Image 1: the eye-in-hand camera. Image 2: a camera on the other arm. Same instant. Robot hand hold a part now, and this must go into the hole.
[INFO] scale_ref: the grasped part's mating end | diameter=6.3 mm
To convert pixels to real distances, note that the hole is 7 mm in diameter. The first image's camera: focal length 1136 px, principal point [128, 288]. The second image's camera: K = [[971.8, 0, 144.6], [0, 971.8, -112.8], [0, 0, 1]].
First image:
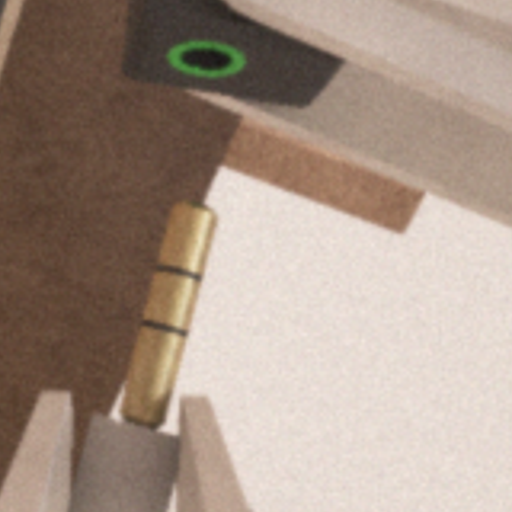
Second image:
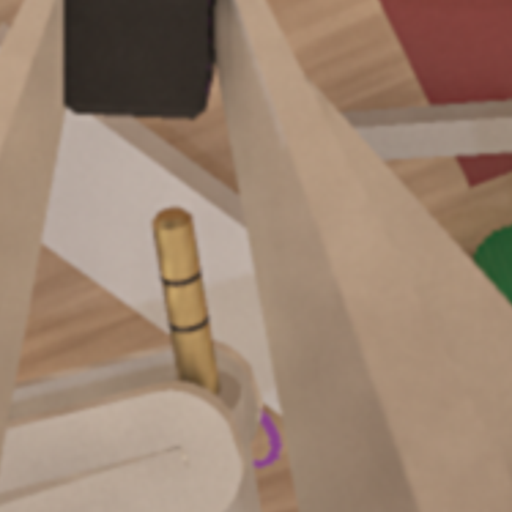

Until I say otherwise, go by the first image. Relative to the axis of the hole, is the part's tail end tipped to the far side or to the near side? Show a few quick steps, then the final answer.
If it were straight, the part would be seen about 71° from end-on
It's seen about 79° from end-on
Its tail end leans 79 - 71 = 8° to the far side, so its tip points to the near side
Answer: Far side
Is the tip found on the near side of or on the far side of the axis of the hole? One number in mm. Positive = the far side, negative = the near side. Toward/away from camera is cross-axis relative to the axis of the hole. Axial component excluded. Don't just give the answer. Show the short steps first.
The first image: tip at [197, 205], hole at [206, 59]
The second image: tip at [170, 213], hole at [133, 90]
Let g be the gap along the axis, d the offset away from the first image's camera, and s the offset to the right in the first image
s ≈ 0.7 mm
In the first image it looks 19.1 mm out along the axis: 0.9 g + 0.44 d = 19.1
In the second image it looks 6.0 mm across the axis (right is positive): 0.95 d - 0.3 s = 6.0
Solving: g = 18.0 mm, d = 6.5 mm
Answer: +6.5
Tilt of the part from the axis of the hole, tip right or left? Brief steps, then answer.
Tip at [197, 205]
30 mm back along its center line: [139, 425]
If it were straight, that would be at [176, 430]
The difference has a component of 37.3 px left
At about 7.81 px/mm, that's 37.3 / 7.81 = 4.8 mm
Its tail end leans asin(4.8 / 30) = 9° that way, so its tip points right
Answer: Right
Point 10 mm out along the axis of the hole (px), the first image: [199, 130]
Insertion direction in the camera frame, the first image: [0.10, -0.96, 0.24]
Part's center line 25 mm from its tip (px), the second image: [196, 365]
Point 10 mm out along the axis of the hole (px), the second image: [132, 155]
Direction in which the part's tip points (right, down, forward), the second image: [-0.16, -0.98, -0.12]
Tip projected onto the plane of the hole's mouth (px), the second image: [173, 94]
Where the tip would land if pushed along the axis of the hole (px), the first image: [209, 80]
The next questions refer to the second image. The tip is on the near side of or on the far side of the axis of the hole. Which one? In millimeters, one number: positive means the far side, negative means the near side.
-2.5
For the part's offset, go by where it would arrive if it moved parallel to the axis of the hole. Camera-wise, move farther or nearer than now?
Farther
